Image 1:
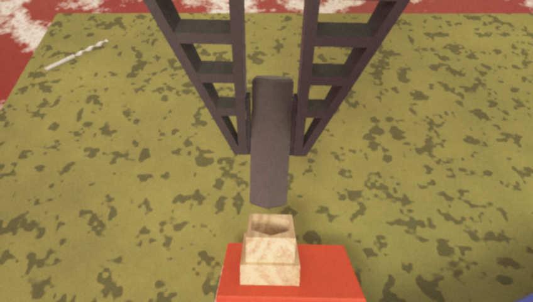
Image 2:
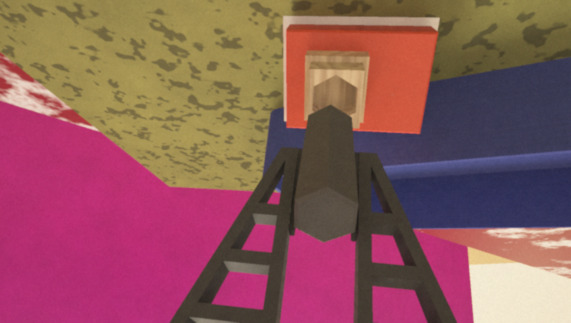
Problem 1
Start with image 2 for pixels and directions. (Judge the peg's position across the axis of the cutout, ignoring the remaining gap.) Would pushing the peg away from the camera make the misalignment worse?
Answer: Yes
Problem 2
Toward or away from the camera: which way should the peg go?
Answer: Toward the camera
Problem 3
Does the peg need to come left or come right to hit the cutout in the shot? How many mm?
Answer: Right, 1.2 mm
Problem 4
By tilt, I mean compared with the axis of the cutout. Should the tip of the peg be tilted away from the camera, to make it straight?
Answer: Yes
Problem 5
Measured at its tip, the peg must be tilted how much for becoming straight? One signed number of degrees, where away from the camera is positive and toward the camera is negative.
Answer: +2.7°
